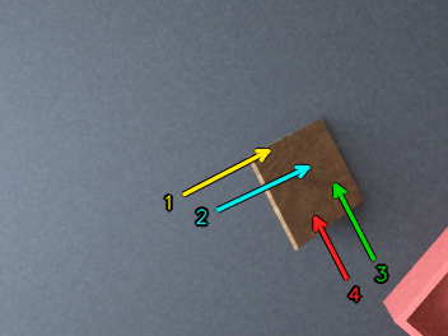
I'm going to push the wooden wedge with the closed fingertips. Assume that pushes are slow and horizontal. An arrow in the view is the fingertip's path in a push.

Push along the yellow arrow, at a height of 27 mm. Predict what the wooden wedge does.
It slides, and turns clockwise by about 30° (seen from above).

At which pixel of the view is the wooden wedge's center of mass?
(298, 184)

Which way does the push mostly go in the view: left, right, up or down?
right
